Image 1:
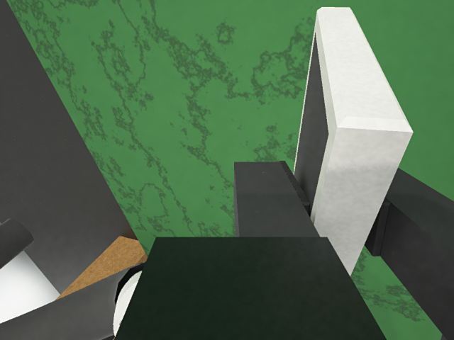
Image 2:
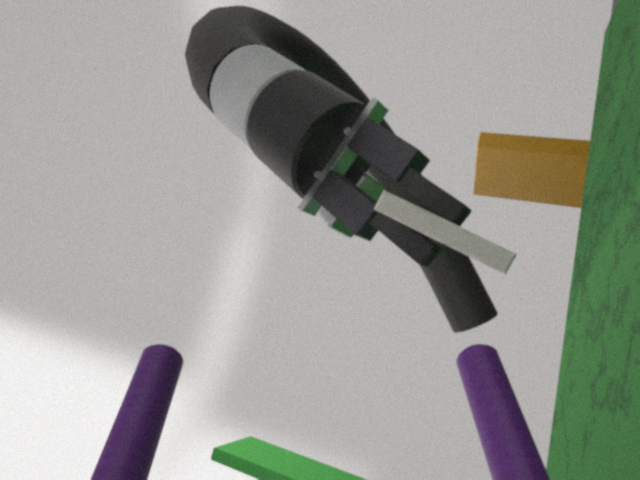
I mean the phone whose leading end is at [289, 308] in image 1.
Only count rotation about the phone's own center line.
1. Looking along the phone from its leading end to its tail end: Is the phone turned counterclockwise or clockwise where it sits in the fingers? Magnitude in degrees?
10 deg counterclockwise
